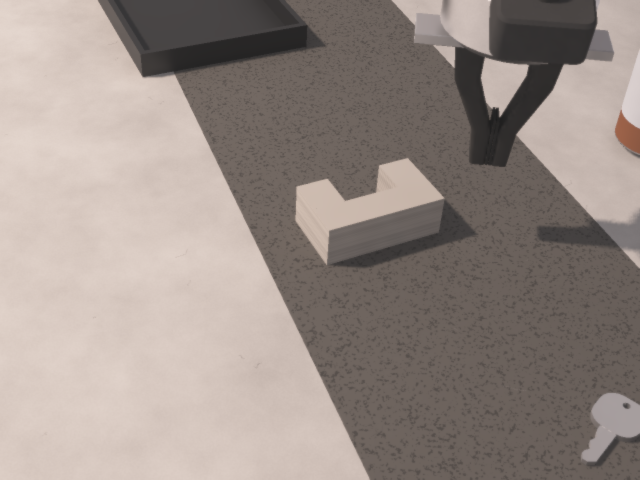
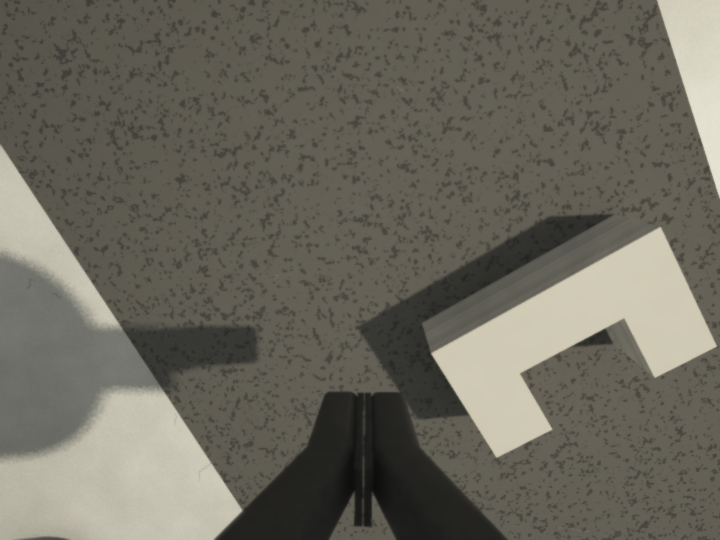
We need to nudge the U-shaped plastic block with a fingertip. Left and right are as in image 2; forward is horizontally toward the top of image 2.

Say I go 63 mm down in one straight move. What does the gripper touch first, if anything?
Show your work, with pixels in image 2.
Path of the gripper's tip: (364, 416) to (365, 328)
Height above the table: 55 mm to -7 mm
After 57 mm, a finger hits the table at (368, 317).
Answer: The table
